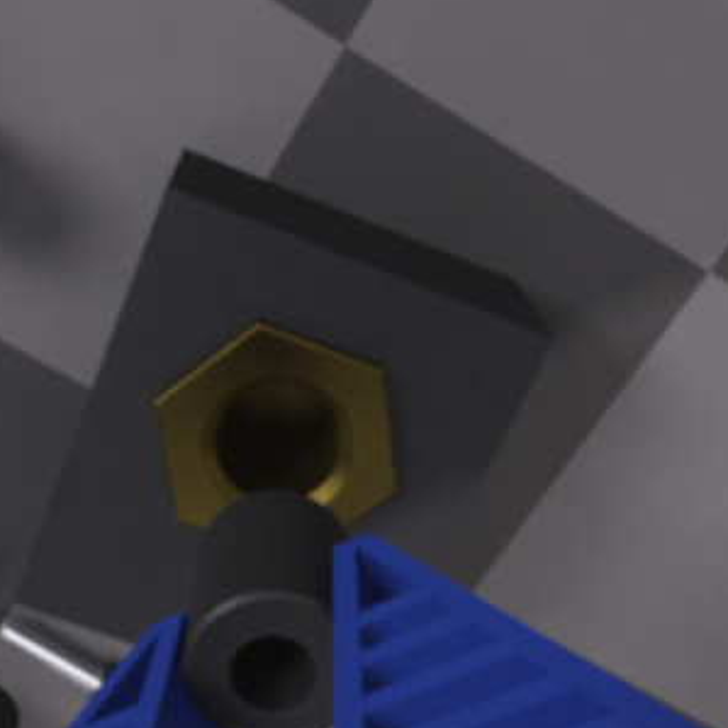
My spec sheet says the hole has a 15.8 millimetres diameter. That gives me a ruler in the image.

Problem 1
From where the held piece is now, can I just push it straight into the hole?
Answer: Yes. It's lined up and straight, so slide it straight in.
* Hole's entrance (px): [277, 448]
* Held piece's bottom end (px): [276, 559]
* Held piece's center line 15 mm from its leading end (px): [273, 639]
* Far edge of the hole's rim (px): [276, 507]
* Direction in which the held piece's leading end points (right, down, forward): [0.01, -0.35, 0.94]
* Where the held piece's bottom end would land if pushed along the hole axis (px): [277, 448]
